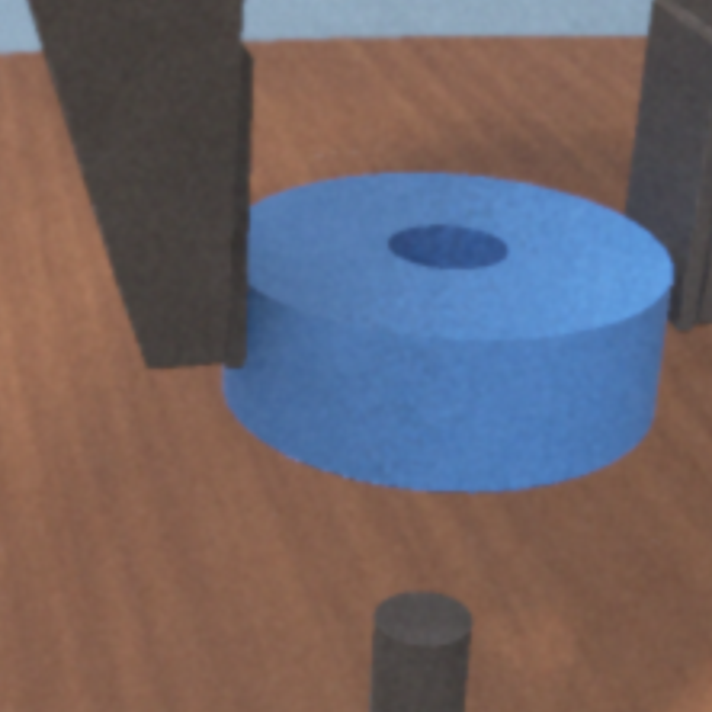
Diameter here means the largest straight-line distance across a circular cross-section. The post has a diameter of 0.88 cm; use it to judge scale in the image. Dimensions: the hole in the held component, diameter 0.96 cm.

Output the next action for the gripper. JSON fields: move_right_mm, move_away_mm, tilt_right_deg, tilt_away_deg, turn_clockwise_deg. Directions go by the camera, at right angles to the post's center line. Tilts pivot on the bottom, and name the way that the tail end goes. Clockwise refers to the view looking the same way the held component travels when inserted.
{"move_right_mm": 0.0, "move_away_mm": 0.2, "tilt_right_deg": 0, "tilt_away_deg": 0, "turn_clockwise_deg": 0}
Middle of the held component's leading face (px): [439, 388]
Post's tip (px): [423, 617]
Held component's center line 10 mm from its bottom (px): [446, 275]
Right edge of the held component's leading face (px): [653, 403]
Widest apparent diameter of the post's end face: 98 px
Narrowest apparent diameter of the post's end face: 54 px
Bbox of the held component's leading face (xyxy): [222, 302, 653, 494]
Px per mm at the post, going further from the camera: 6.2
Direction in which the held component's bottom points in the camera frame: [-0.04, 0.84, 0.54]
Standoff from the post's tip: 22.7 mm
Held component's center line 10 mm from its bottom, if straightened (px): [446, 275]
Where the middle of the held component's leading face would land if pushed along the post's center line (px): [423, 618]
